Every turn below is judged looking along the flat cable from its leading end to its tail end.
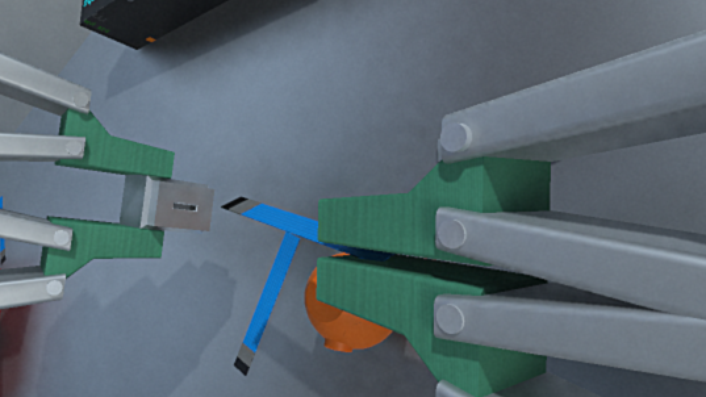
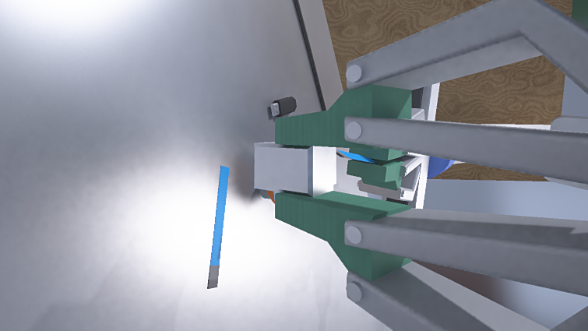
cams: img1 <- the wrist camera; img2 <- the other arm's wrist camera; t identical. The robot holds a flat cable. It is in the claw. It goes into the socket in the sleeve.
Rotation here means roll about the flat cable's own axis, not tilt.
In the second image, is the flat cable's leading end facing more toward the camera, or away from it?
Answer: toward

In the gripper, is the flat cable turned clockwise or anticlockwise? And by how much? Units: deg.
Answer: 23 deg clockwise
